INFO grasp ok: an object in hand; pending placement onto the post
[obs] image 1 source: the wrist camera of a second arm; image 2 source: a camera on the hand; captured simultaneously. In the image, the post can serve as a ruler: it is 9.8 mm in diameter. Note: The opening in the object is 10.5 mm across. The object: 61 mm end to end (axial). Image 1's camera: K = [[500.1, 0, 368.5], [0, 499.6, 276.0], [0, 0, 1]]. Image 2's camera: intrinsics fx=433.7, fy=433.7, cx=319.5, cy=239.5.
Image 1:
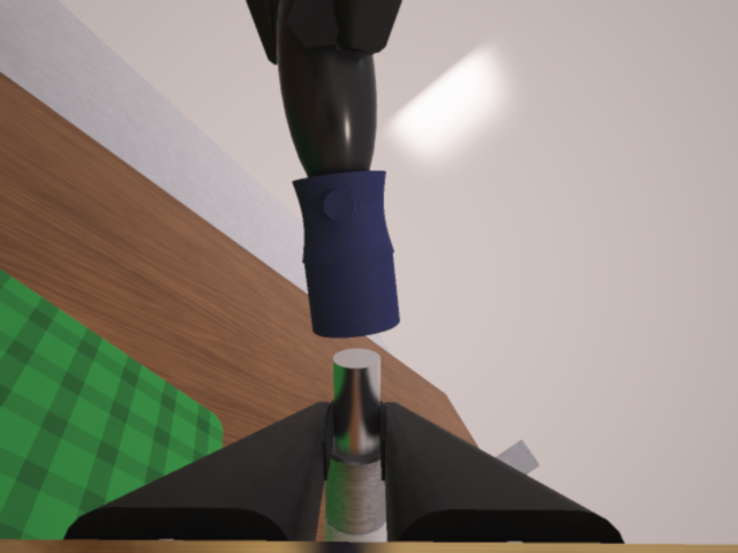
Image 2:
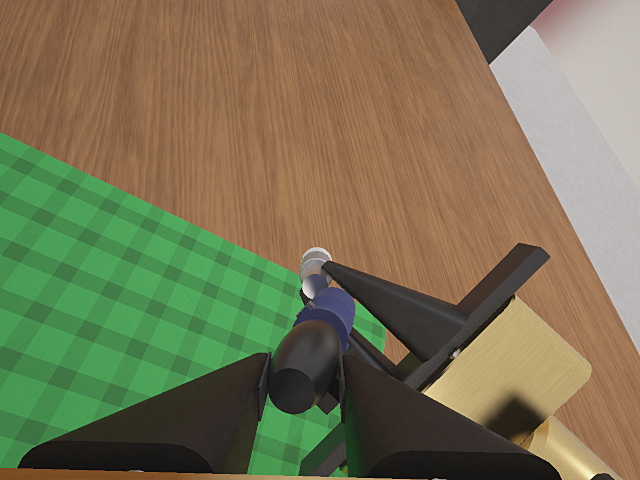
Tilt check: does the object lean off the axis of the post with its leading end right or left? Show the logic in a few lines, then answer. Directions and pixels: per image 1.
Leading end at (356, 326)
50 mm back along its center line: (323, 41)
If it were straight, that would be at (355, 28)
The difference has a component of 33.5 px left
At about 6.11 px/mm, that's 33.5 / 6.11 = 5.5 mm
Its back end leans asin(5.5 / 50) = 6° that way, so its leading end points right
So: Right

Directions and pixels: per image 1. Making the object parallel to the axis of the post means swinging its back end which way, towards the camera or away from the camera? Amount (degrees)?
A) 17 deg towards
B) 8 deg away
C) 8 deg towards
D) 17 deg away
C

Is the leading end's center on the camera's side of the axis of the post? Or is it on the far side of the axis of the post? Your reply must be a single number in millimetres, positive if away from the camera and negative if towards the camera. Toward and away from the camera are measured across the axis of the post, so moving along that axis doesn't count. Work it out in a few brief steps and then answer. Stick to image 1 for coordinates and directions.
Image 1: leading end at (356, 326), post at (356, 357)
Image 2: leading end at (333, 309), post at (315, 286)
Let g be the gap along the axis, d the offset away from image 1's camera, and s the offset to the right in image 1
s ≈ 0.0 mm
In image 1 it looks 5.7 mm out along the axis: 0.91 g + 0.41 d = 5.7
In image 2 it looks 6.8 mm across the axis (right is positive): -0.8 d + 0.6 s = 6.8
Solving: g = 10.1 mm, d = -8.5 mm
So: -8.5
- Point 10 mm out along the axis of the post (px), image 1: (356, 311)
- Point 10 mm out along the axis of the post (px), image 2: (314, 293)
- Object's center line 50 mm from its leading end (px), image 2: (302, 369)
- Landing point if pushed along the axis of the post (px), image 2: (332, 301)
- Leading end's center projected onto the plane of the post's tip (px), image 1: (356, 376)
